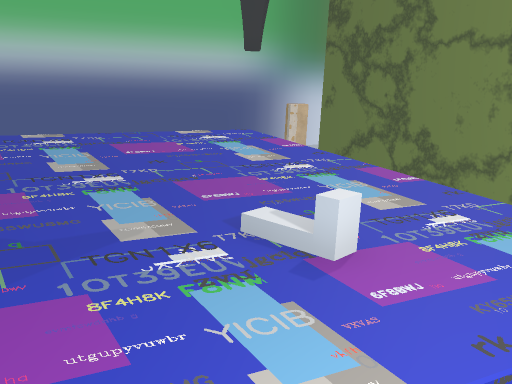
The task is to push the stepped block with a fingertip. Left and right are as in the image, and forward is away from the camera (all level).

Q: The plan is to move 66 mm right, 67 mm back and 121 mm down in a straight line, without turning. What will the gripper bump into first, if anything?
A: Nothing
